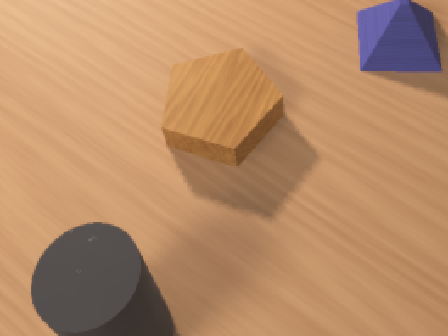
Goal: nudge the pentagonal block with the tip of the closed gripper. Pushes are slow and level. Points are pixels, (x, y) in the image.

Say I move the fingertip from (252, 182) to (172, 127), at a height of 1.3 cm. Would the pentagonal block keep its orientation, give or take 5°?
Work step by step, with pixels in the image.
In the image, it goes mostly left.
The center of mass is at (220, 104).
The push's line passes below the center of mass.
Pushing left, below the center of mass, turns it clockwise.
Answer: No
